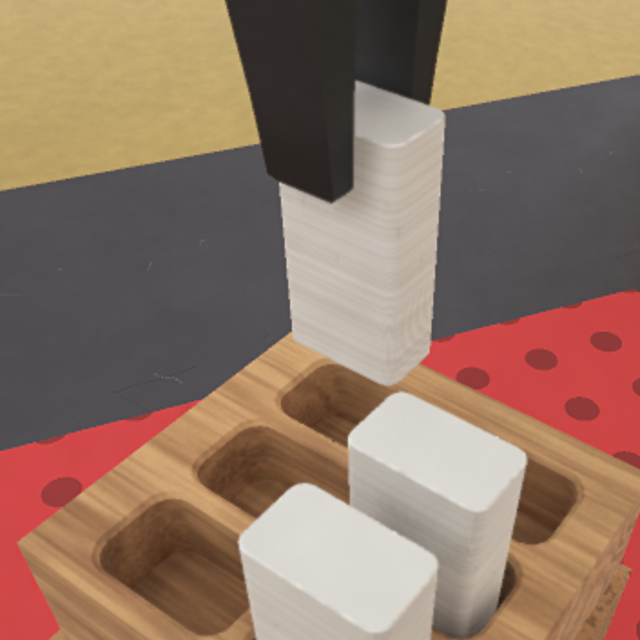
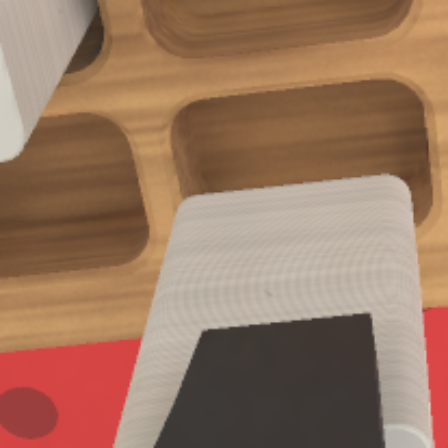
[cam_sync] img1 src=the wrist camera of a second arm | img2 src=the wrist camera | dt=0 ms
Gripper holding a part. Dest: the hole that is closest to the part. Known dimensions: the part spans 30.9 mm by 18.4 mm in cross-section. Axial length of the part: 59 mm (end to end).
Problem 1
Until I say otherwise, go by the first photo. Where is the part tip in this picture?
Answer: (361,344)
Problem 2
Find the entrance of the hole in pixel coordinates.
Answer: (355,406)
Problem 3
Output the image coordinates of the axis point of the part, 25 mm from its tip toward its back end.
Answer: (360,257)
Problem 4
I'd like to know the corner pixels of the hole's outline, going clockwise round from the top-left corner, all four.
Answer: (270,402), (329,354), (440,410), (385,466)
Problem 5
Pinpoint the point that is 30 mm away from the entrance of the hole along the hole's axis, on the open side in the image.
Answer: (354,314)
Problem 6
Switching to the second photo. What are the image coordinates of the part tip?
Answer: (299,247)
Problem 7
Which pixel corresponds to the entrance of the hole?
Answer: (303,172)
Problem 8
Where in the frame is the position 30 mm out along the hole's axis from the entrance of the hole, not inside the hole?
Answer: (295,267)
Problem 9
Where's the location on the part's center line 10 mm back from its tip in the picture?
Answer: (296,282)
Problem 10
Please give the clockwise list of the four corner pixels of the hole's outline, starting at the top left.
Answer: (160,106), (422,76), (437,235), (193,261)
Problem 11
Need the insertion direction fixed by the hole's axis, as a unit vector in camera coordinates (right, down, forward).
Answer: [-0.01, -0.56, 0.83]
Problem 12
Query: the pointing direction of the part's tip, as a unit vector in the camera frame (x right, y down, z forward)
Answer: [-0.01, -0.56, 0.83]
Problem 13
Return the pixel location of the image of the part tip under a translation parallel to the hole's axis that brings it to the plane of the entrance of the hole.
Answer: (304,188)
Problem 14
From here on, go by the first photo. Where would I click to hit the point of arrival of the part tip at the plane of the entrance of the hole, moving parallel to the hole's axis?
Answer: (361,401)
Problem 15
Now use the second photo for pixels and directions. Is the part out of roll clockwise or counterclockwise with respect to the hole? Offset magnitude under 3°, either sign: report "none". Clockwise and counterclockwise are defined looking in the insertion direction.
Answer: none
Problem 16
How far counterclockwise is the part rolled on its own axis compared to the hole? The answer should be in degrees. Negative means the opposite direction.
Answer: 0
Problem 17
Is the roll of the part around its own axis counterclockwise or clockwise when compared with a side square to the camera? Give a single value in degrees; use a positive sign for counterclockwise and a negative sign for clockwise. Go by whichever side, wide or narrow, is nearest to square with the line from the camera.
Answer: 12
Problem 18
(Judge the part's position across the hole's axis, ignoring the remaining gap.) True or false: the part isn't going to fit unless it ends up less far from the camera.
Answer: True
